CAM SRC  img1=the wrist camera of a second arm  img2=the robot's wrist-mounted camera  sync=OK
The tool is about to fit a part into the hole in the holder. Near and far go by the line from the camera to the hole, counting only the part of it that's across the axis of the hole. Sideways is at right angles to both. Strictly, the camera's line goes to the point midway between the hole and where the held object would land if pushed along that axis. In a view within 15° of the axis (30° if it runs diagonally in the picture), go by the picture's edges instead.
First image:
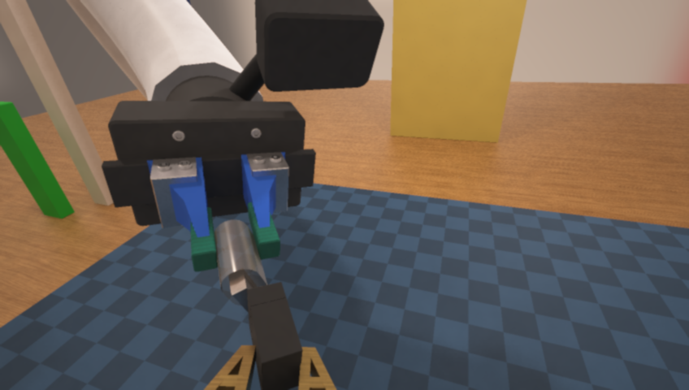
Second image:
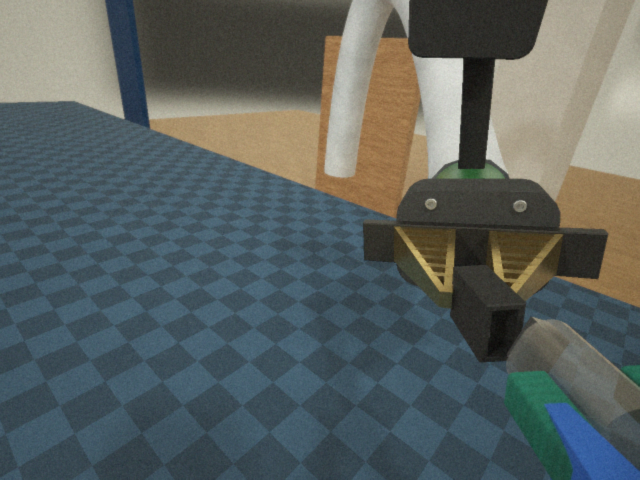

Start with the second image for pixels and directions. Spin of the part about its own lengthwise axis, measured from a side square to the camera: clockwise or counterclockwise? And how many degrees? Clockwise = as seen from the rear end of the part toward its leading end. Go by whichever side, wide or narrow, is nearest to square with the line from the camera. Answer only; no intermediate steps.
Counterclockwise, 27 deg

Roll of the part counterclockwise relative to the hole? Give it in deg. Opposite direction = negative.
-23

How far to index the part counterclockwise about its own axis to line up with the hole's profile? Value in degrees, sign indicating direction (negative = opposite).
23

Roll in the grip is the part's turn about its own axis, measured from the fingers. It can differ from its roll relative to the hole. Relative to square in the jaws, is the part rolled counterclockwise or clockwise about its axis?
Clockwise
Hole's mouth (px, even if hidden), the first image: (264, 303)
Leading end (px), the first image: (247, 301)
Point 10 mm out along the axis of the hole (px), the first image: (259, 280)
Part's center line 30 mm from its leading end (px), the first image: (236, 240)
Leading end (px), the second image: (526, 338)
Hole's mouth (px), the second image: (502, 334)
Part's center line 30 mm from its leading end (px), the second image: (617, 439)
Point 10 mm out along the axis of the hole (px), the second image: (523, 359)
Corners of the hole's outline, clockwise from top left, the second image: (492, 311), (519, 309), (512, 356), (487, 357)
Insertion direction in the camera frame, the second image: [0.00, -0.35, 0.94]
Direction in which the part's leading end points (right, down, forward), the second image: [0.00, -0.35, 0.94]
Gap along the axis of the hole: 2.3 mm
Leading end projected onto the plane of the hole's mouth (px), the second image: (521, 332)
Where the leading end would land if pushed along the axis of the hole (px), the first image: (249, 307)

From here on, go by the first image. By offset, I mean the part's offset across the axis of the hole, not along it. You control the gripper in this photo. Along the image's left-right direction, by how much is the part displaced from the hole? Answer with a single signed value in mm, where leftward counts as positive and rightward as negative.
+4.8 mm

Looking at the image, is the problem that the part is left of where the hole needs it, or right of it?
It's left of it.
